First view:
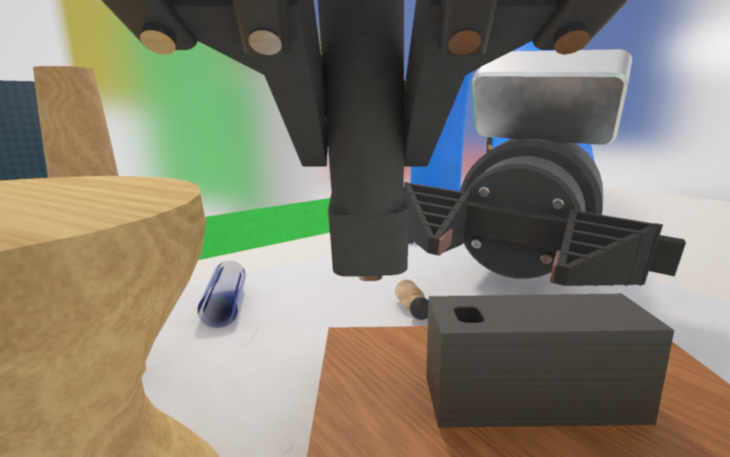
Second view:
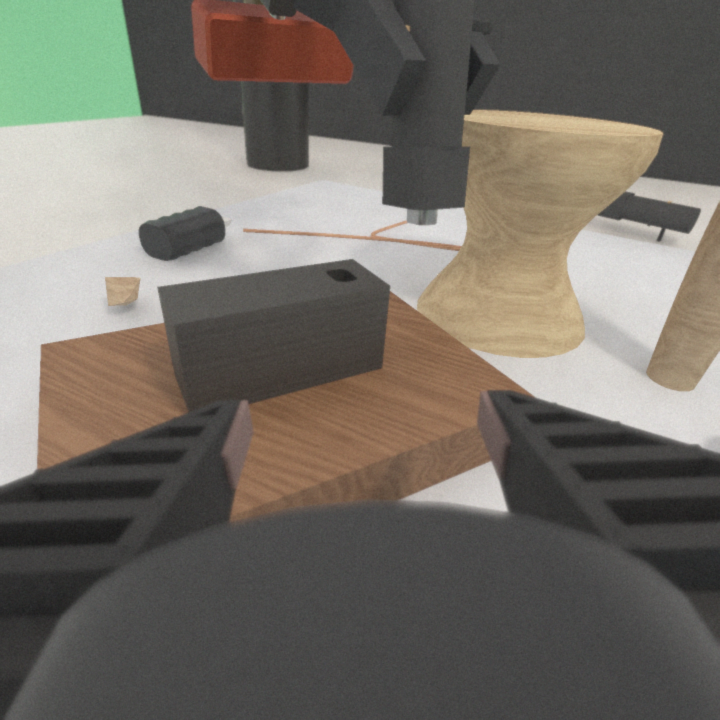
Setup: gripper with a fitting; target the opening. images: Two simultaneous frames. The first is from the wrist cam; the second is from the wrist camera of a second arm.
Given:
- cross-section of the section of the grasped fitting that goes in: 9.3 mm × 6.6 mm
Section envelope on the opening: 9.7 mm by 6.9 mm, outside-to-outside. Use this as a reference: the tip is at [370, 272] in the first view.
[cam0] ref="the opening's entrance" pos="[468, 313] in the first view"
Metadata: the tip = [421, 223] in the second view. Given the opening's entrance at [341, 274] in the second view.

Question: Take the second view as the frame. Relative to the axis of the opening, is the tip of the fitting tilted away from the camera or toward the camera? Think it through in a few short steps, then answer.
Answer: If it were straight, the fitting would be seen about 74° from end-on
It's seen about 82° from end-on
Its top leans 82 - 74 = 8° away from the camera, so its tip points toward the camera
Final answer: Toward
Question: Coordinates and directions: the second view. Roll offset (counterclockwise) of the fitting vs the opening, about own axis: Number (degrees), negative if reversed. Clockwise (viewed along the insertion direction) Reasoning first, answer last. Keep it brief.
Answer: Across its tip, its midline runs from [412, 224] to [429, 222]
Matched to the opening, that would run from [412, 224] to [429, 222]
So it's rolled about 0°
Final answer: 0
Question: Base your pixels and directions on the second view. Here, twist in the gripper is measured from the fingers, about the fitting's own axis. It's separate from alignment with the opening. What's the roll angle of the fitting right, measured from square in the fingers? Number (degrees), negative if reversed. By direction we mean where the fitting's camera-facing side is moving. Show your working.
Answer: Across its tip, its midline runs from [412, 224] to [429, 222]
Square in the fingers, that would run from [412, 224] to [429, 222]
So it's rolled about 0°
Final answer: 0
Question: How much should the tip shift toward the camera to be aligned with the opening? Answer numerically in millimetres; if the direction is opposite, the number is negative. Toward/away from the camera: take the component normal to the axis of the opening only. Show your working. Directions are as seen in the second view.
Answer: The second view: tip at [421, 223], opening at [341, 274]
The first view: tip at [370, 272], opening at [468, 313]
Let g be the gap along the axis, d the offset away from the second view's camera, and s the offset to the right in the second view
s ≈ 22.3 mm
In the second view it looks 16.3 mm out along the axis: 0.92 g + 0.38 d - 0.03 s = 16.3
In the first view it looks 8.1 mm out along the axis: 0.9 g - 0.41 d + 0.14 s = 8.1
Solving: g = 12.3 mm, d = 14.9 mm
Final answer: +14.9
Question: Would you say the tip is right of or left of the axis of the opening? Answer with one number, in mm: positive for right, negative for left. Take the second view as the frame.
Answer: +22.3
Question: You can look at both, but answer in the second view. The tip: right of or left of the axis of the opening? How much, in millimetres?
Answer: Right, 22.3 mm
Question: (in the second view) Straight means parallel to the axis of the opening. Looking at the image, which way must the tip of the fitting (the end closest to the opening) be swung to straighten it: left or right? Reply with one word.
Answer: left
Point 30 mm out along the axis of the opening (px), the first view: [474, 206]
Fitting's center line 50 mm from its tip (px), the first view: [363, 71]
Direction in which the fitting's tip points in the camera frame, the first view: [0.04, 0.91, 0.41]
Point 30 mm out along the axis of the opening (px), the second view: [345, 164]
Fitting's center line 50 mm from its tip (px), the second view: [432, 22]
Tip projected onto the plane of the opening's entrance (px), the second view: [416, 262]
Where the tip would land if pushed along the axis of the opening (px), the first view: [370, 315]
